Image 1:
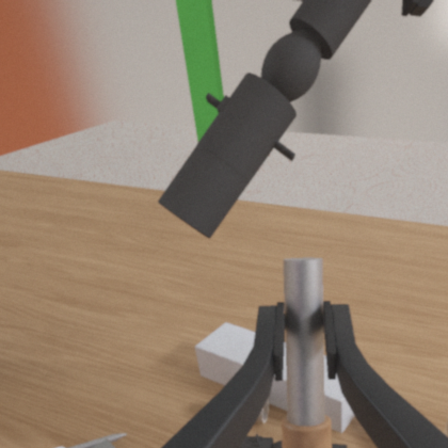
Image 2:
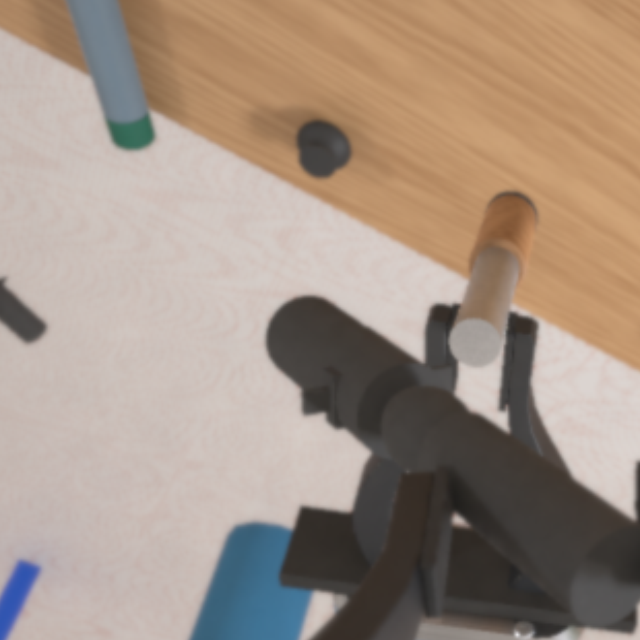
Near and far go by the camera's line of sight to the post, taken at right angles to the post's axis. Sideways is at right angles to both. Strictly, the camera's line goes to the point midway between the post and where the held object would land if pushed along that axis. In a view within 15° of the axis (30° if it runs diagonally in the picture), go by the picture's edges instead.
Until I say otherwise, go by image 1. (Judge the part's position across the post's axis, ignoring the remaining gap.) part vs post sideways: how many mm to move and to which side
27 mm, right

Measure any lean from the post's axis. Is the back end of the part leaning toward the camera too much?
No

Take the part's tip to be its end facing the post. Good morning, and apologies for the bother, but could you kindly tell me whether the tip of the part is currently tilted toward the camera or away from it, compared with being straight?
Toward

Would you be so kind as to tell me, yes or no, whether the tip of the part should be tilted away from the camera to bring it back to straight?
Yes

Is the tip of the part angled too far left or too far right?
Too far left

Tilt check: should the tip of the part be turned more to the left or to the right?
right

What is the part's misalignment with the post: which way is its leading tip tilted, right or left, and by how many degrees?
Left, 37 degrees

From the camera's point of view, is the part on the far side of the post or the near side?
The far side

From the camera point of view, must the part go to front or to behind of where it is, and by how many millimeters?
To front, 4 mm

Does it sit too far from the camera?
Yes.
